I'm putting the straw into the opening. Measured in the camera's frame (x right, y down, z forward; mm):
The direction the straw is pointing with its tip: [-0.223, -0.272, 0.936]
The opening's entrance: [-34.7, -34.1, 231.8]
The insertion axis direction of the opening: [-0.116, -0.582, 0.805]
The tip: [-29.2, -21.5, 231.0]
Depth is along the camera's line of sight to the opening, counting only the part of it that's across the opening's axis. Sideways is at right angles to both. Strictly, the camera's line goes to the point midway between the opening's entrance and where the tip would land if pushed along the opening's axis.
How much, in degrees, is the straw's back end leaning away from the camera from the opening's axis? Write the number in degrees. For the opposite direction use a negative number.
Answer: -20
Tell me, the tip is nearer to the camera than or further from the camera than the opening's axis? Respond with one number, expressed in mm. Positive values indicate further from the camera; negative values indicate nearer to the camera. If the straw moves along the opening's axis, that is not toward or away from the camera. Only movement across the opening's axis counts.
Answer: 9
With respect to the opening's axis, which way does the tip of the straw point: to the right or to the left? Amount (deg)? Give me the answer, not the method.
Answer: left, 5°
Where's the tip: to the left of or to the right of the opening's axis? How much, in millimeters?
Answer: right, 5 mm
